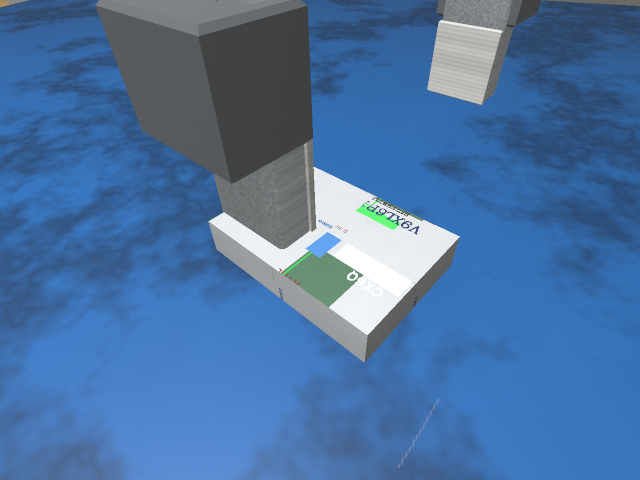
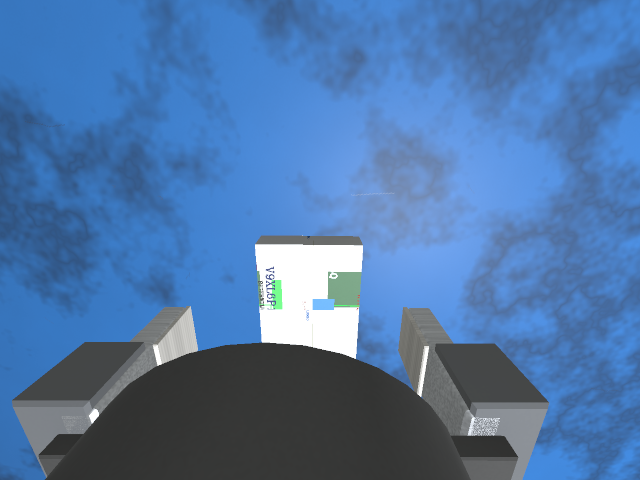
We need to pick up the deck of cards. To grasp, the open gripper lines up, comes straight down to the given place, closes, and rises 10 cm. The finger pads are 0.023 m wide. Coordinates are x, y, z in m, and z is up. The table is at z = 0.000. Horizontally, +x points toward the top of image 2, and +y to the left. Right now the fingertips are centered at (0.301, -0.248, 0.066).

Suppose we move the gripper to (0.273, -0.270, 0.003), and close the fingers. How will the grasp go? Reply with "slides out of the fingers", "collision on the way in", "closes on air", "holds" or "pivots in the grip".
collision on the way in

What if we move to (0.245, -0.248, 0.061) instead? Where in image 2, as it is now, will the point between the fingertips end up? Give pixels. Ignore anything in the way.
(301, 411)

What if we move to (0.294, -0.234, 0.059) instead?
(269, 332)
